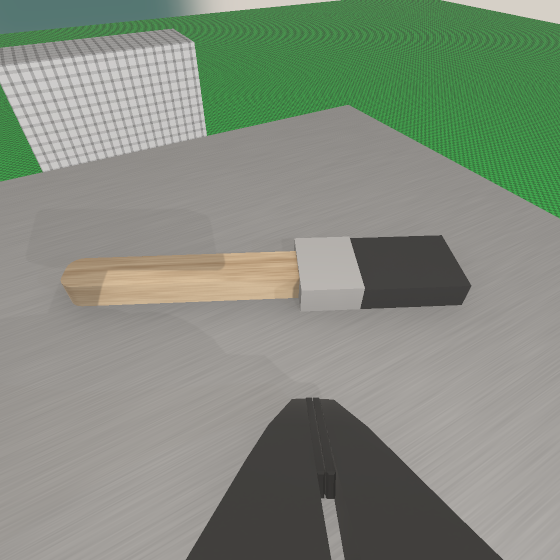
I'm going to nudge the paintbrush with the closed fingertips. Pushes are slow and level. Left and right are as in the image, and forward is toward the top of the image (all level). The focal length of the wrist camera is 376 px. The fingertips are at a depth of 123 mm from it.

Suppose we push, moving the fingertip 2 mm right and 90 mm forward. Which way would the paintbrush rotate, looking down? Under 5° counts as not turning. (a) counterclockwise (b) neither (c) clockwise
a

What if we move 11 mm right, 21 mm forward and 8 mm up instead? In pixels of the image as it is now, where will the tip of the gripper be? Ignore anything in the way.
(341, 340)
